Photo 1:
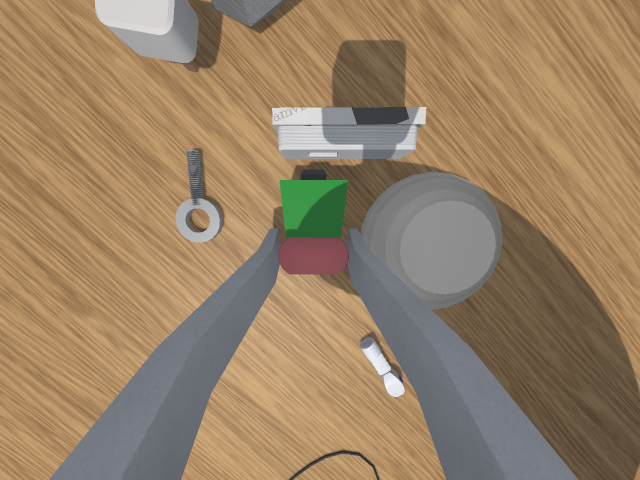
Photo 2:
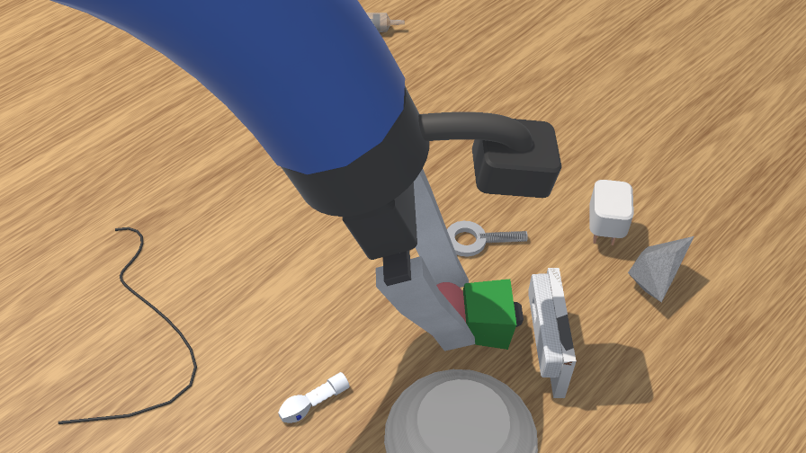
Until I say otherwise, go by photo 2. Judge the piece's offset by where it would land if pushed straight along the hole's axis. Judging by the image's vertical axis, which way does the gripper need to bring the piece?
Up

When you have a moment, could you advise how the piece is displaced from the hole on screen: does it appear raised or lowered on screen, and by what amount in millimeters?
Lowered, 3.0 mm

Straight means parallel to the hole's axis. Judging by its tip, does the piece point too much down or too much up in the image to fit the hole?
down

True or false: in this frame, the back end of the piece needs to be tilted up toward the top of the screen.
False

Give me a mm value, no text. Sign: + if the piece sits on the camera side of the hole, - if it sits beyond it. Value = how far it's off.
-13.4

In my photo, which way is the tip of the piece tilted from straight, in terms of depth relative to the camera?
Away from the camera
